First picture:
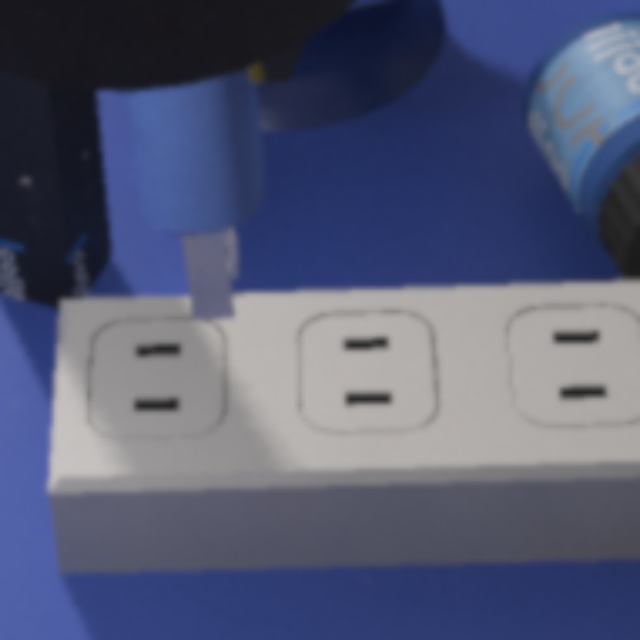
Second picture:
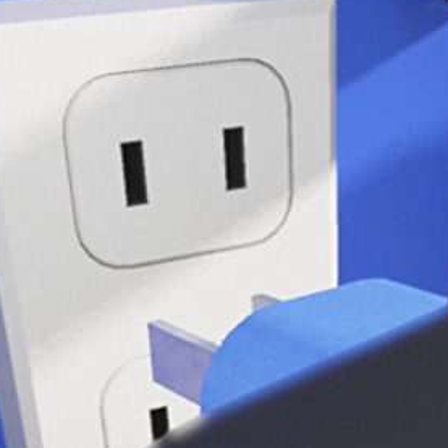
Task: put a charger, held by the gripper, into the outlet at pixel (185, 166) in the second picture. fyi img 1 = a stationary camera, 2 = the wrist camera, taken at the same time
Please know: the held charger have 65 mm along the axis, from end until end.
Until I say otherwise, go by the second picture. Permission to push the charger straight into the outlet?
No. Tilt the charger's back end 13° left and 4° down in the image, pivoting on its tip. Twist it 3° counterclockwise, as seen from its back end. Move the charger 7.3 mm right and 10.9 mm up in the image. Then guide it straight in.

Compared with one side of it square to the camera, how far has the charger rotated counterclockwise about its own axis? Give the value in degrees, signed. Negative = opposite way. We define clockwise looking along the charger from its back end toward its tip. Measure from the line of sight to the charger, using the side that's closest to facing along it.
33

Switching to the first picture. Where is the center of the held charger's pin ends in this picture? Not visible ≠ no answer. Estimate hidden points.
(216, 297)

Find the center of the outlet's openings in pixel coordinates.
(157, 377)

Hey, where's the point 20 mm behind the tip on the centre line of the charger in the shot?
(203, 180)

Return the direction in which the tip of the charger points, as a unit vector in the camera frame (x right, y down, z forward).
[0.12, 0.79, 0.61]

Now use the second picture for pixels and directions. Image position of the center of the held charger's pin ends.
(206, 335)

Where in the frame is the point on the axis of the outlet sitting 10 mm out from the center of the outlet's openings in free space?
(217, 187)

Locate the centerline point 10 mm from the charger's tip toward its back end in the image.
(264, 361)

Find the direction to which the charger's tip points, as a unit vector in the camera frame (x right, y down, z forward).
[-0.62, -0.34, 0.71]

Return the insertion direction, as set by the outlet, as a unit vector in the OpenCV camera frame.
[-0.43, -0.46, 0.78]

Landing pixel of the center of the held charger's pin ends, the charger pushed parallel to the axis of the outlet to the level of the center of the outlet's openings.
(133, 263)

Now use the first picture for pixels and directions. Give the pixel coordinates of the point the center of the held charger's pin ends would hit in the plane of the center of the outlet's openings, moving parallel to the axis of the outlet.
(222, 408)

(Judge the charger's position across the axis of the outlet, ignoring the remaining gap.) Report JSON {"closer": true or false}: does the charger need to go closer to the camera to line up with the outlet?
{"closer": false}

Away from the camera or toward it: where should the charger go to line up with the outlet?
Away from it
